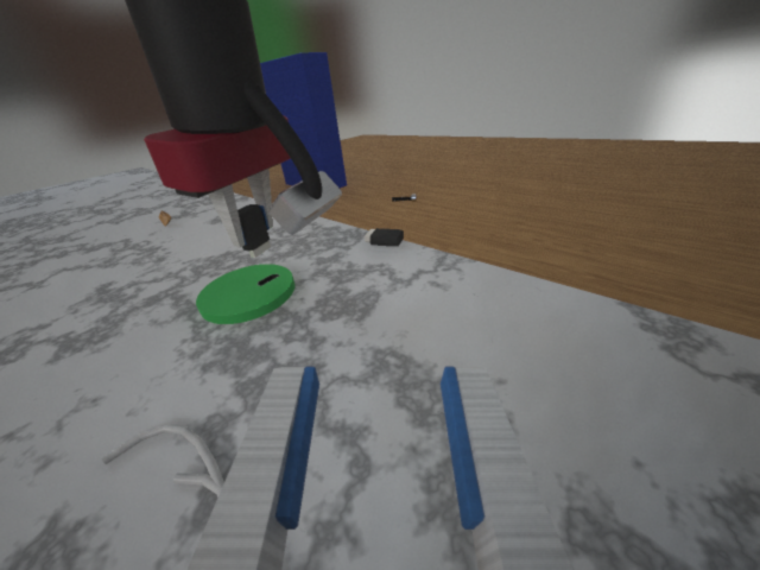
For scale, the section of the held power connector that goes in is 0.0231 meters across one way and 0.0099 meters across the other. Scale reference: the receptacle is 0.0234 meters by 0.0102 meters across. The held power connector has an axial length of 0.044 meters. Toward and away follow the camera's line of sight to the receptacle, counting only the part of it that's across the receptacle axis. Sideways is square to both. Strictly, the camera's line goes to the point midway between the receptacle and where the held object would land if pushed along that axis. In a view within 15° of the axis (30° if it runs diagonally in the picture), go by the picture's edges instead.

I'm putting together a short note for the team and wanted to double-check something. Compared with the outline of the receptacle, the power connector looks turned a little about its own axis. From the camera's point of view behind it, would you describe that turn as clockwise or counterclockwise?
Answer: Counterclockwise
